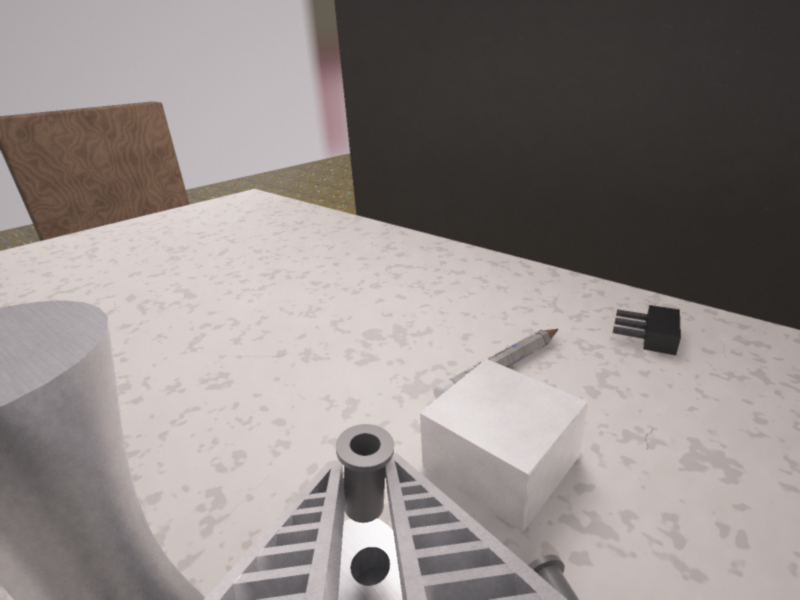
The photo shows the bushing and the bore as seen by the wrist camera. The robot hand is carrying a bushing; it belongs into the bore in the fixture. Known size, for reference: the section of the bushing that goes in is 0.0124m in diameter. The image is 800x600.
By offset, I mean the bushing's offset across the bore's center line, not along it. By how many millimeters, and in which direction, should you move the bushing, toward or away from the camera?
6.4 mm toward the camera
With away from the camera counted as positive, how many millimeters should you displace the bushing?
-6.4 mm
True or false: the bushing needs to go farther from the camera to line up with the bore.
False
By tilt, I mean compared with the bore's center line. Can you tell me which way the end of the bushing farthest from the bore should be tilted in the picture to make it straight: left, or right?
Left
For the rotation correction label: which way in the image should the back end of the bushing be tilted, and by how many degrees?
Left, 6°
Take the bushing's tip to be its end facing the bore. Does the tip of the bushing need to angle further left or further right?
Further right
